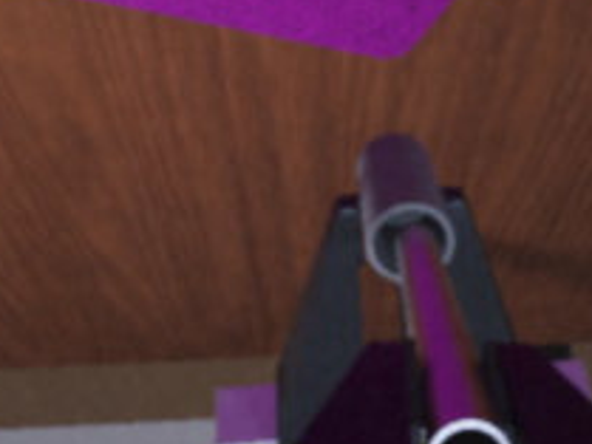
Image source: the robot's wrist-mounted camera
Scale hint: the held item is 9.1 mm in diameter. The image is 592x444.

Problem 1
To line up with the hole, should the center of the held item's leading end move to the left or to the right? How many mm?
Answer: 1.1 mm left

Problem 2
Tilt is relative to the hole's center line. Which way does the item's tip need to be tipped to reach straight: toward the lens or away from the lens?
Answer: Toward the lens, by 14.4°.

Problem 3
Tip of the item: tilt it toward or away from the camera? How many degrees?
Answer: Toward, 14.4°

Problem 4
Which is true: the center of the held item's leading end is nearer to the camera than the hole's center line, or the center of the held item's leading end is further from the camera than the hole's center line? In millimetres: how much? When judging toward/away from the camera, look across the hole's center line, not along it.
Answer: 4.2 mm nearer
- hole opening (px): (410, 244)
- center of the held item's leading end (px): (415, 244)
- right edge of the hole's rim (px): (447, 235)
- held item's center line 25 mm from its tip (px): (422, 270)
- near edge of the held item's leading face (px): (411, 225)
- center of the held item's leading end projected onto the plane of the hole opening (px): (411, 227)
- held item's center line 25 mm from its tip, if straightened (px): (428, 298)
